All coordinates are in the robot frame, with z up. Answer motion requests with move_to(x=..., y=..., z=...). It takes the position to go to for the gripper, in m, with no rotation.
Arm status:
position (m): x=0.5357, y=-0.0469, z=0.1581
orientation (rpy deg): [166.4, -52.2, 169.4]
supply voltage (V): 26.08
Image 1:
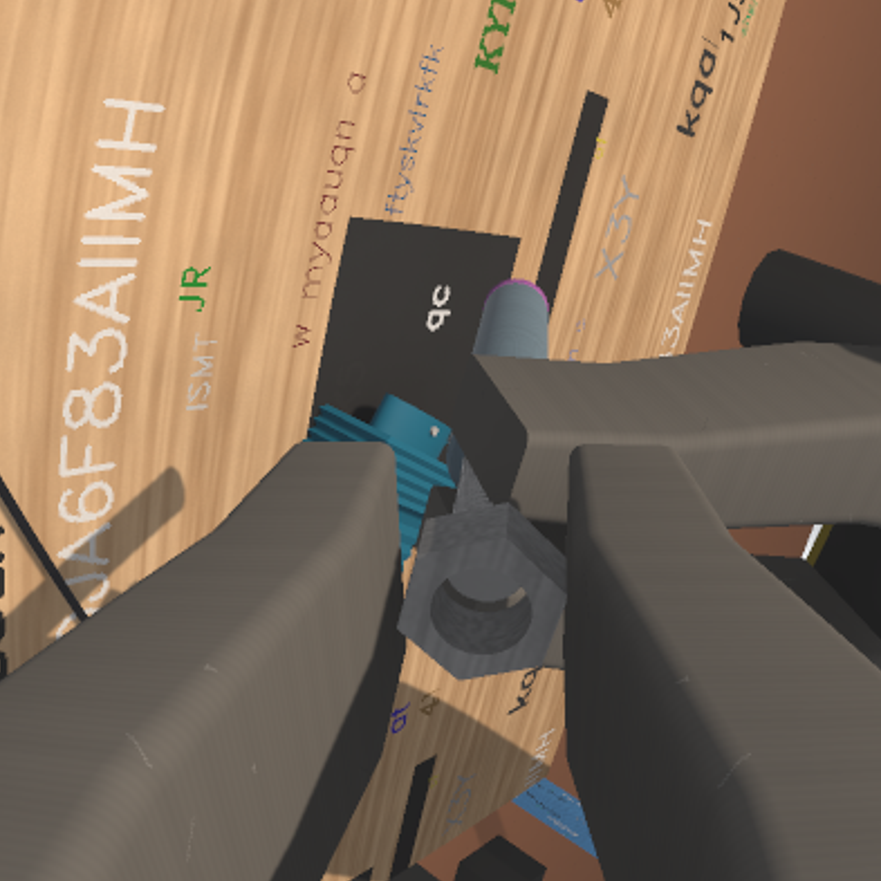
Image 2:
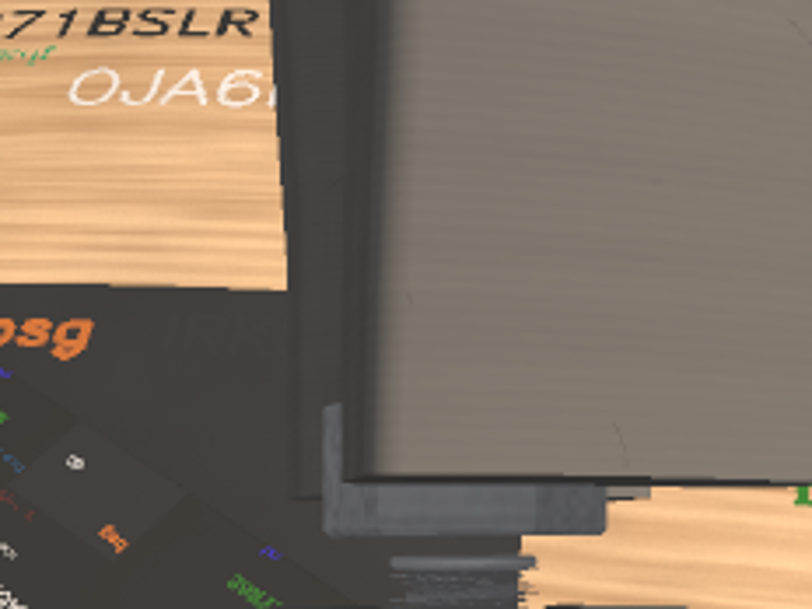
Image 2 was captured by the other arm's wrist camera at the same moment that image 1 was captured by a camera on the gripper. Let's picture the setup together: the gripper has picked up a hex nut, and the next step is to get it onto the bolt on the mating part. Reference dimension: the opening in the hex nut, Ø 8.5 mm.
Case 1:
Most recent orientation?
[166.4, -52.2, 169.4]
